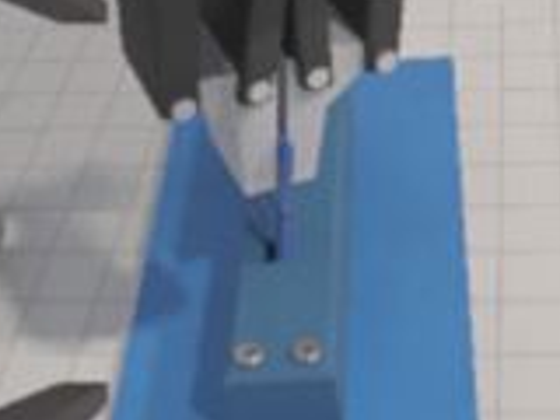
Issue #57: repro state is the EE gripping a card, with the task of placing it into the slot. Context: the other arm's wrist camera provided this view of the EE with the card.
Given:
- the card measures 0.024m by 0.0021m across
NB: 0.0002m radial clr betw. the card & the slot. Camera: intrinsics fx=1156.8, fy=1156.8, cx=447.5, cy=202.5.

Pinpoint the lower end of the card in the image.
(265, 221)
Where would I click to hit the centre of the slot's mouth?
(273, 224)
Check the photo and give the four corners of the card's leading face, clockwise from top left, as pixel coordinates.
(241, 189), (249, 187), (291, 255), (282, 258)
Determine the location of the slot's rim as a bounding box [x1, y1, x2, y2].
[263, 188, 282, 263]
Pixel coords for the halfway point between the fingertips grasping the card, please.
(261, 155)
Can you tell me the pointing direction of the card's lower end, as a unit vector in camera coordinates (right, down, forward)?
[-0.11, 0.73, 0.68]
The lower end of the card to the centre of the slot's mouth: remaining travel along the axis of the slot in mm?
2.6 mm
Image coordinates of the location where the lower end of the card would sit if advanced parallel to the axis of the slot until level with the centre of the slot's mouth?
(267, 230)
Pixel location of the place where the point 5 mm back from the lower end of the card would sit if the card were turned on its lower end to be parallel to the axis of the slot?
(262, 205)
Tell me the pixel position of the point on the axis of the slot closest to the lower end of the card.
(271, 216)
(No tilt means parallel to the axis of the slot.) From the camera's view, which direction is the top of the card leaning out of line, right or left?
Right
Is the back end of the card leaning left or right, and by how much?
Right, 9°
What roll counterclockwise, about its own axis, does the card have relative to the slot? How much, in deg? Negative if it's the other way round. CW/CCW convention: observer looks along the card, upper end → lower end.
+27
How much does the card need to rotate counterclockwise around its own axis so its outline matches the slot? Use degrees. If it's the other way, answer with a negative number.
-27
